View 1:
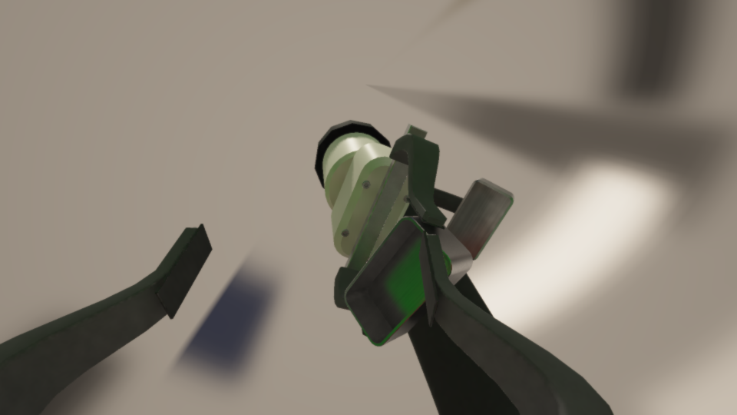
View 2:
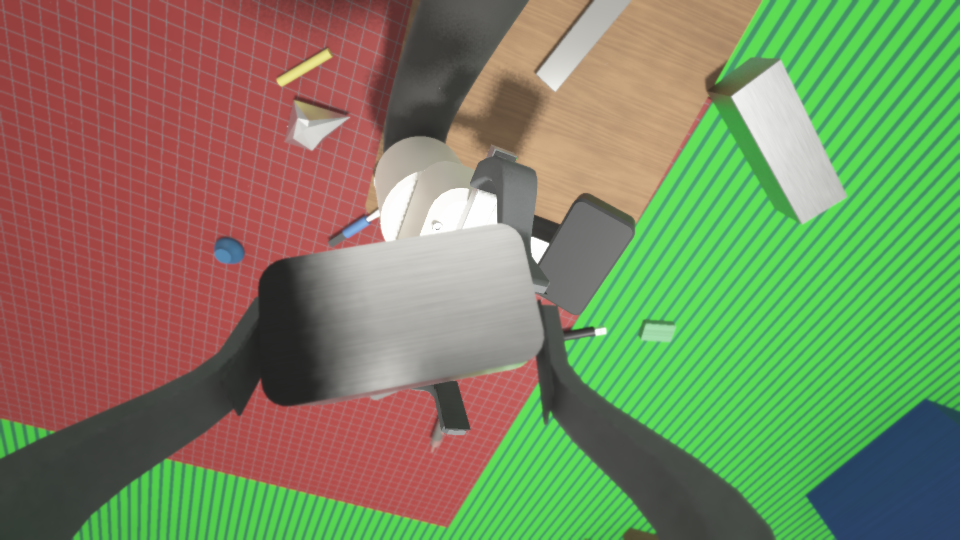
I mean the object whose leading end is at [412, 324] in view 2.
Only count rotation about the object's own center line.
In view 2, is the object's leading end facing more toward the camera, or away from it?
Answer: Away
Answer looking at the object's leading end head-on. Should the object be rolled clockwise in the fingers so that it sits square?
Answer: No
